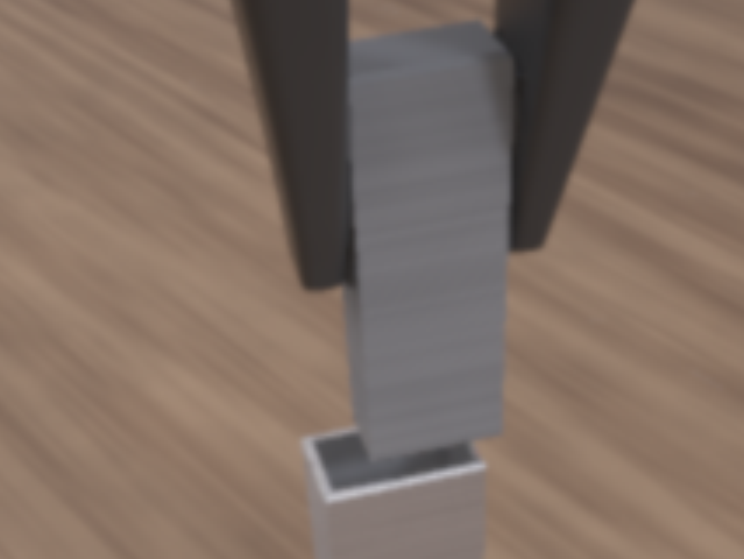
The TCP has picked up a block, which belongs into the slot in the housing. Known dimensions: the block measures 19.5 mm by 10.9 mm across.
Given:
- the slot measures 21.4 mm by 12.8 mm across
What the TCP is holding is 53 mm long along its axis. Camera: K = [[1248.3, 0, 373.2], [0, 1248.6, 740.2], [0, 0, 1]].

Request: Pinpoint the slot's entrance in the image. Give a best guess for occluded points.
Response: x=391, y=450
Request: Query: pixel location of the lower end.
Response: x=426, y=430
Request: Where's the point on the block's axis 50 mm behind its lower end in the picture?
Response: x=417, y=71
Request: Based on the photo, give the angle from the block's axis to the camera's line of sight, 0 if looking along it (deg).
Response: 54°
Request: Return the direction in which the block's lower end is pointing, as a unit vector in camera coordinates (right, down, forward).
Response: [0.05, 0.64, 0.76]
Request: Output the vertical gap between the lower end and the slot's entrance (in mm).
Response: 2.1 mm
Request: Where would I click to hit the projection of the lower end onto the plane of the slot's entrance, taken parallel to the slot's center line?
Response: x=426, y=442
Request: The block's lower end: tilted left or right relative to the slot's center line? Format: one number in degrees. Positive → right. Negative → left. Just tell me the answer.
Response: 0
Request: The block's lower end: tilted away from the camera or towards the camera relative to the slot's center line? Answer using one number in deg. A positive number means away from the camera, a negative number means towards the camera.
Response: 0
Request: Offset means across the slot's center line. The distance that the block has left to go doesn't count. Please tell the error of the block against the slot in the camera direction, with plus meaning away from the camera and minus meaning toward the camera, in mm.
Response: +1.7 mm
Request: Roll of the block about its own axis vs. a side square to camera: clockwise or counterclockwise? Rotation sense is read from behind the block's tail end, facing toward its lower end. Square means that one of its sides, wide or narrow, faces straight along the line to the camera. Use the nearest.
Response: counterclockwise
